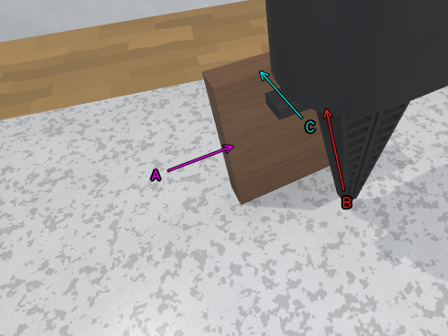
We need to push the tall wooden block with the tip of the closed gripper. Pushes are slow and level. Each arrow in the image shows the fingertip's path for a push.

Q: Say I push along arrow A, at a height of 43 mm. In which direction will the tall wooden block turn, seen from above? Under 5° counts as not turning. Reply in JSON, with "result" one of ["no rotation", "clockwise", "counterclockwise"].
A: {"result": "no rotation"}

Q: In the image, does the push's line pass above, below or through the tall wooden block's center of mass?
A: Through it

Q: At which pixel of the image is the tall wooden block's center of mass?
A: (280, 127)

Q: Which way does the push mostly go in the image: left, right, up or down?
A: right

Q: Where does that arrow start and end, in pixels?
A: From (168, 170) to (232, 146)
